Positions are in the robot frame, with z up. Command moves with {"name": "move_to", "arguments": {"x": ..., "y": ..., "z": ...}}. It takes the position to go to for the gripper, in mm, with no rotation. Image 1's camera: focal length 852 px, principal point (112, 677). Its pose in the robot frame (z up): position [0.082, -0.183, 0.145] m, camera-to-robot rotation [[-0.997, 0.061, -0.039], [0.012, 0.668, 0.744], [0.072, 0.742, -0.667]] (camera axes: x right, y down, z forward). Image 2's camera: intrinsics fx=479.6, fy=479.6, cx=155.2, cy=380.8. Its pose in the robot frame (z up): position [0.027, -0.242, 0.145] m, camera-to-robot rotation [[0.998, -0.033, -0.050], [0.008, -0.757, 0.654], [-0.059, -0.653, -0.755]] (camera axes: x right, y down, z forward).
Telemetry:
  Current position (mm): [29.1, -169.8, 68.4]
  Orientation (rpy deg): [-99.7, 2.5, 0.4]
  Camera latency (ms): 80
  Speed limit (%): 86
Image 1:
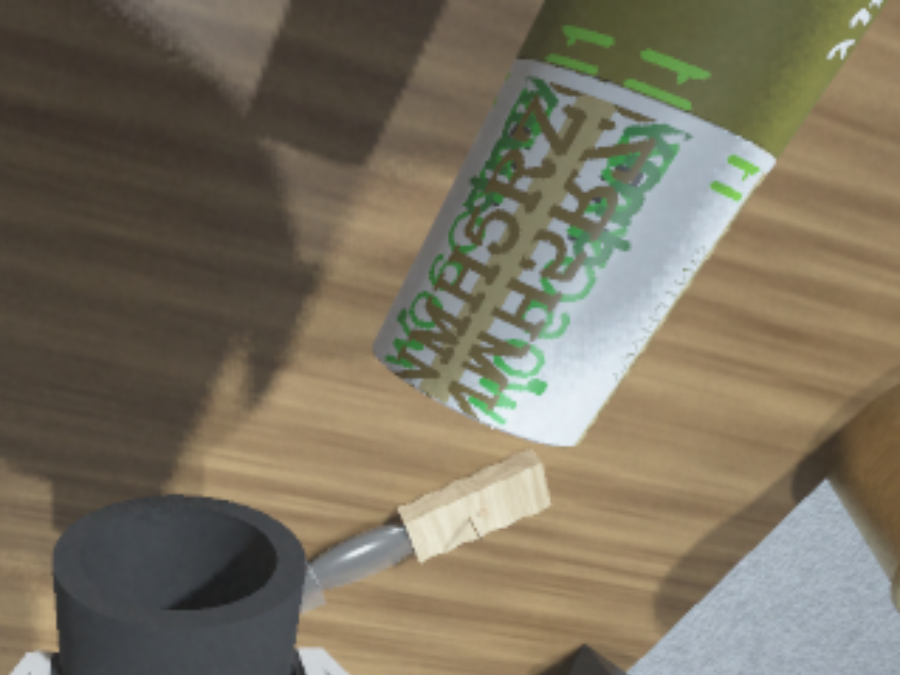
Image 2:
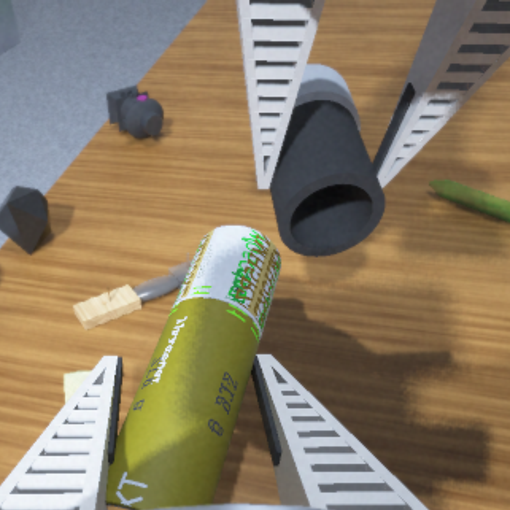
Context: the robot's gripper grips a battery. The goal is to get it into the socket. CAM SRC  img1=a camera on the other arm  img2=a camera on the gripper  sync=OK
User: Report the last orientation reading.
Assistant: [-99.7, 2.5, 0.4]
